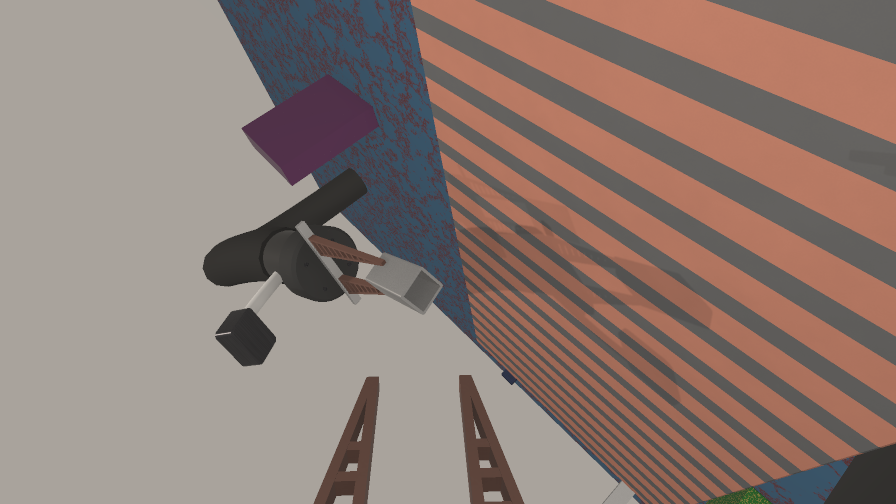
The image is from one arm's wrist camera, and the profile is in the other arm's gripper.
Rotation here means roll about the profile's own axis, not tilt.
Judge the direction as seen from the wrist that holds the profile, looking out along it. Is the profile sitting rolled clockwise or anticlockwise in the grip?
clockwise
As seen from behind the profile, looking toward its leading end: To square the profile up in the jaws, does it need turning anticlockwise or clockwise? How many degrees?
anticlockwise, 16 deg
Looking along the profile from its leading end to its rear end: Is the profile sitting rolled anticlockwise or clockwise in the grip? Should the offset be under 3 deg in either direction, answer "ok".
anticlockwise
